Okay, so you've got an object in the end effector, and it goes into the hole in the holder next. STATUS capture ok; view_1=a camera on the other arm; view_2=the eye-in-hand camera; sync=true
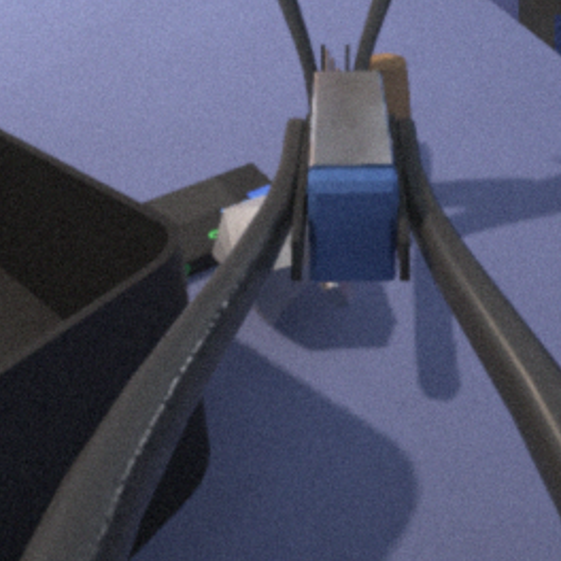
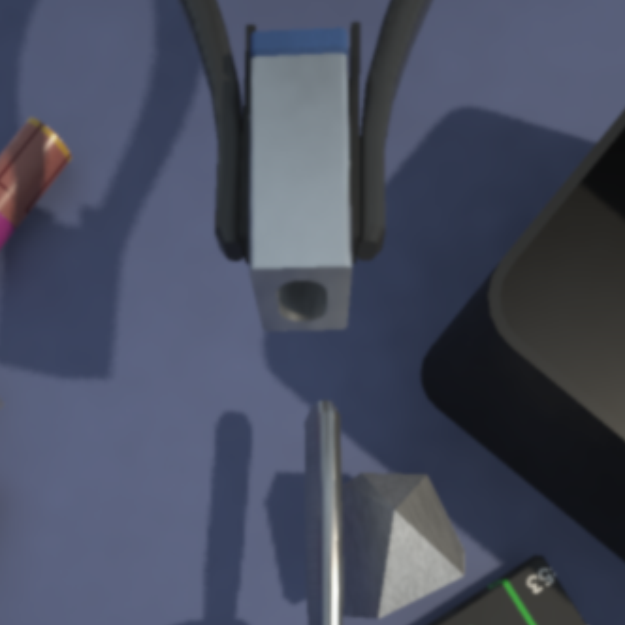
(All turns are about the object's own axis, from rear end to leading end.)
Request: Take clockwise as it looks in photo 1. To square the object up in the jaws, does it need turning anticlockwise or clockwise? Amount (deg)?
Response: Clockwise, 28.1°

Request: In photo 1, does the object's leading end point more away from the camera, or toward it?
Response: Toward
